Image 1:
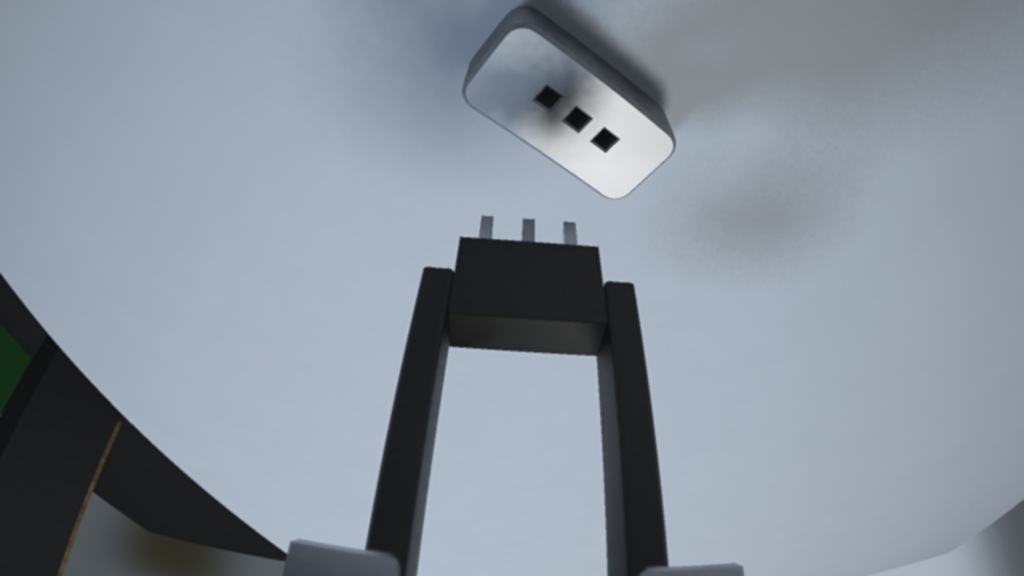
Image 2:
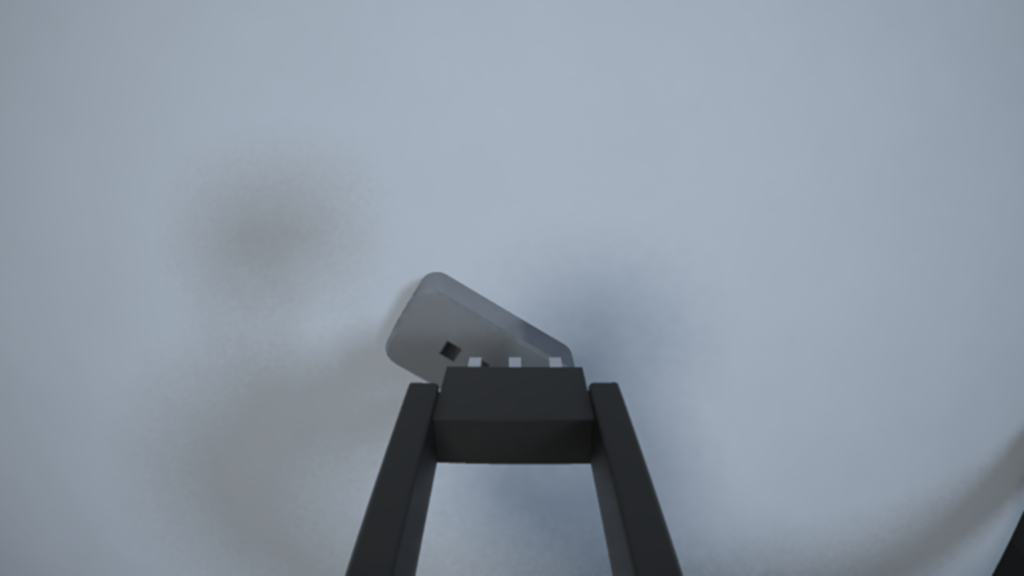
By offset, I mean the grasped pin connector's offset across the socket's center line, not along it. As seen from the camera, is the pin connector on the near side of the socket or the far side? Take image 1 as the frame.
far

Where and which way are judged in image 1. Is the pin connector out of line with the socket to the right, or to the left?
left

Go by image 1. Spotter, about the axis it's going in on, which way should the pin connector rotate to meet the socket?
Clockwise
